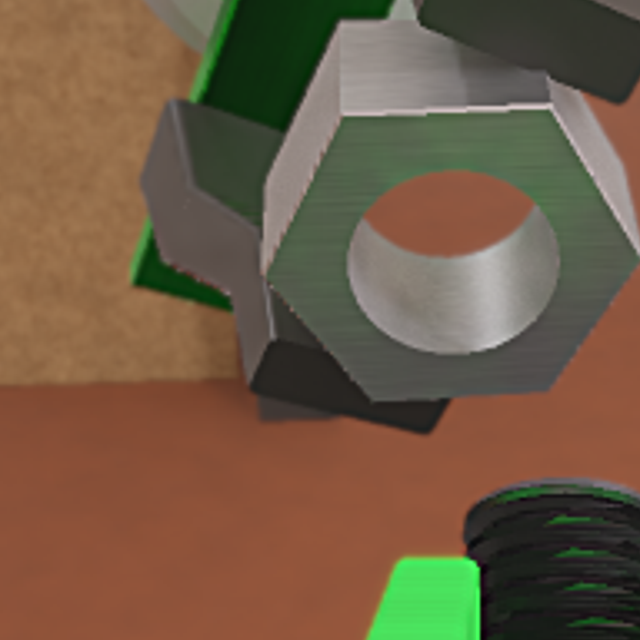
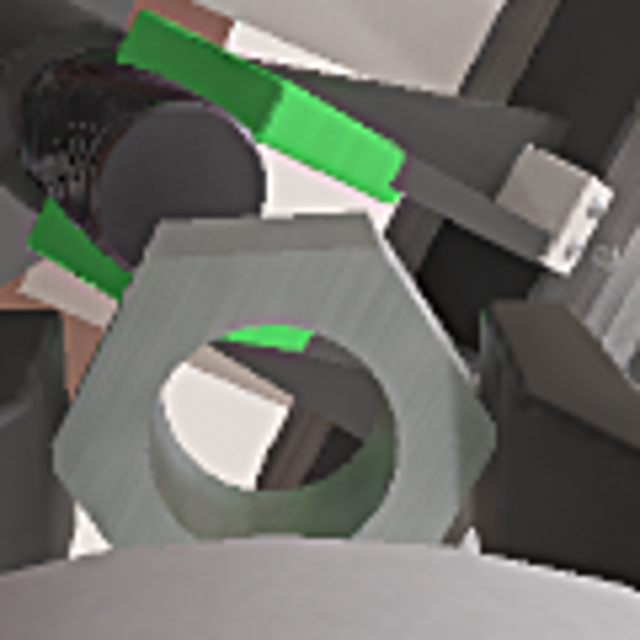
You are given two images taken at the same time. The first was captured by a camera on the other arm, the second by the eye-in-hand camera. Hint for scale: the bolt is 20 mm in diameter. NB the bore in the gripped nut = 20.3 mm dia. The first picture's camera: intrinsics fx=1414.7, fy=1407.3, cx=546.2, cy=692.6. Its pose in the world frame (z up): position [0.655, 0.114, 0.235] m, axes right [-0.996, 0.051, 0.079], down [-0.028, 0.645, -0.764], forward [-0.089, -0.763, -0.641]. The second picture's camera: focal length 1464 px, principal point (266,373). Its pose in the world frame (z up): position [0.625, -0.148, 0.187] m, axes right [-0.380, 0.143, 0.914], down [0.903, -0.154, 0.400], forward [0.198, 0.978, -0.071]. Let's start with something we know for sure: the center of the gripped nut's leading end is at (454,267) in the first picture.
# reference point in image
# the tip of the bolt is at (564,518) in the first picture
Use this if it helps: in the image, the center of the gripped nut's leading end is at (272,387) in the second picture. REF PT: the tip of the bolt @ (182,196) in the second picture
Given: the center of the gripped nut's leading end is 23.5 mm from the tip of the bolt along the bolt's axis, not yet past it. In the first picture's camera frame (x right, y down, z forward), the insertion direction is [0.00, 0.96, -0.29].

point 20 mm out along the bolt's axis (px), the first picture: (563,335)
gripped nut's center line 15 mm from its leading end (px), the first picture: (446,183)
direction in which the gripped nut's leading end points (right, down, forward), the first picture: [0.09, 0.77, -0.63]
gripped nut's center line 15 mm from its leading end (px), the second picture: (273,439)
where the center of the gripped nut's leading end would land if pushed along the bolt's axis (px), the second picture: (188,309)
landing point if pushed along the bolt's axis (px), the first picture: (449,489)
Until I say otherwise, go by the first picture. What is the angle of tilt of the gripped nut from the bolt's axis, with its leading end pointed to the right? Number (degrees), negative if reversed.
5
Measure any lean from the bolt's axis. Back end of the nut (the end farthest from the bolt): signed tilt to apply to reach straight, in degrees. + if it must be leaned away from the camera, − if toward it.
-22°
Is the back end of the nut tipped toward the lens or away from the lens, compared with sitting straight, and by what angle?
Away from the lens, 22°
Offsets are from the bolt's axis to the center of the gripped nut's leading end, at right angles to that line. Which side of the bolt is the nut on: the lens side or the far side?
the lens side
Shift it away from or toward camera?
Away
